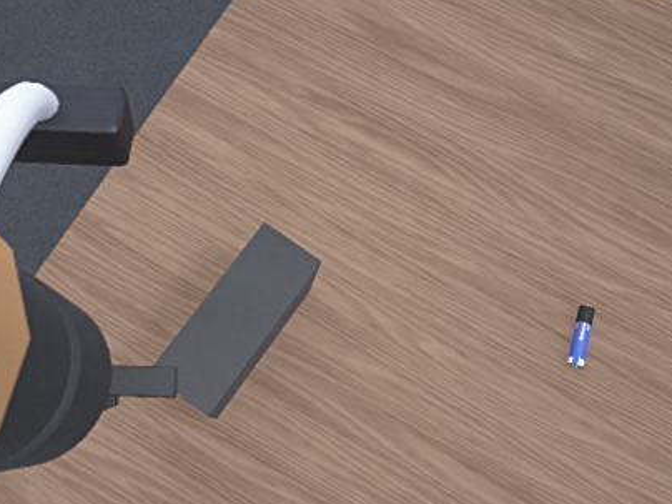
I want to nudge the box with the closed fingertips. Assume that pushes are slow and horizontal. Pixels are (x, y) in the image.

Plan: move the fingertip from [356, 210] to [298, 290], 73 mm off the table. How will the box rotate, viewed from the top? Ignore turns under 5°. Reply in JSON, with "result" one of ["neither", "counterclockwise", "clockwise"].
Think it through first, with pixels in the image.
In the image, it goes mostly down.
The center of mass is at [239, 326]. Projected to the push's height, it's at [237, 317].
The push's line passes right of the center of mass.
Pushing down, right of the center of mass, turns it clockwise.
Answer: {"result": "clockwise"}
